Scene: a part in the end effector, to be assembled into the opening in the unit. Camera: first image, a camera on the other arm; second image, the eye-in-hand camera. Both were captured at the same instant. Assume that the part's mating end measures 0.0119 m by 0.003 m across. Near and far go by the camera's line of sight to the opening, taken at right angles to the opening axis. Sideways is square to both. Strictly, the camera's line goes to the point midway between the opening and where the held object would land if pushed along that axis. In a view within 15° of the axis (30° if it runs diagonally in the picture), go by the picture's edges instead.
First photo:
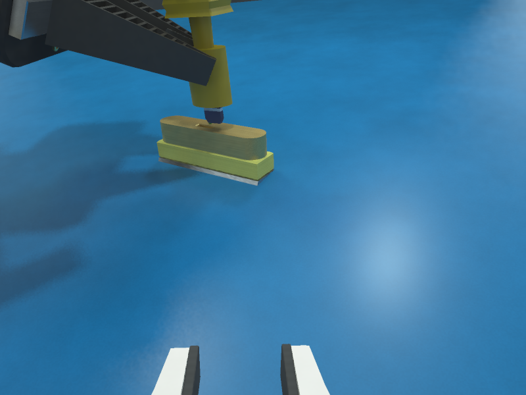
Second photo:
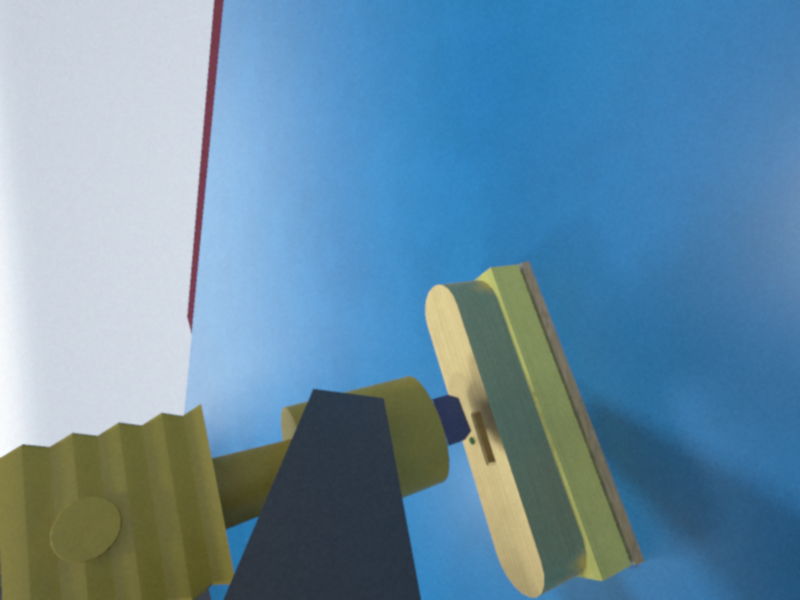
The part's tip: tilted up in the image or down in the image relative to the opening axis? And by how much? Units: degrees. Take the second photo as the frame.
up, 2 degrees
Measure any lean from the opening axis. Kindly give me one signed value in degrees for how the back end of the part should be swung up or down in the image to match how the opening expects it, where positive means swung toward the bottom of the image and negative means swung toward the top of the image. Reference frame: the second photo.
-2°
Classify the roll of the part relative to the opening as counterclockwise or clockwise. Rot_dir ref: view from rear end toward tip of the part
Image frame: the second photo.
counterclockwise
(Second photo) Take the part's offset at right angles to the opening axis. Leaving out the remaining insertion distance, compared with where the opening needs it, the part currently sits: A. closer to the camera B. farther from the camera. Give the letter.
B
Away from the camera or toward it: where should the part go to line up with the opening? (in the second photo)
Toward it
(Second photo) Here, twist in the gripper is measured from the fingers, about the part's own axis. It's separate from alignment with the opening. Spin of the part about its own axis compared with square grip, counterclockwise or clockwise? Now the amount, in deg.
clockwise, 28 degrees
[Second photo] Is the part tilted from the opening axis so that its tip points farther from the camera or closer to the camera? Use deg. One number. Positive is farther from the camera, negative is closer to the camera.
2
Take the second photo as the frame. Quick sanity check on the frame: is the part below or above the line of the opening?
Above
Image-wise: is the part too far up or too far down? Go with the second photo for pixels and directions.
Too far up
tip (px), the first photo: (215, 122)
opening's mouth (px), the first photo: (205, 126)
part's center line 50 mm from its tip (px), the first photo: (202, 37)
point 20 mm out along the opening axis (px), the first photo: (201, 94)
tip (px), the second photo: (462, 415)
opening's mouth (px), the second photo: (483, 438)
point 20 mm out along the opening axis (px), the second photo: (414, 459)
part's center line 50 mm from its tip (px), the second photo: (272, 476)
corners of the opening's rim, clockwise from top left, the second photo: (471, 415), (478, 412), (494, 462), (487, 463)
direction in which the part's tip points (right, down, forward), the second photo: [0.86, -0.13, 0.49]
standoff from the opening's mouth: 2.5 mm
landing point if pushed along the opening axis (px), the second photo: (470, 413)
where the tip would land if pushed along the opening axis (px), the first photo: (215, 126)
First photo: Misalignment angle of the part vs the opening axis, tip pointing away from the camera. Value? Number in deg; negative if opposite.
0
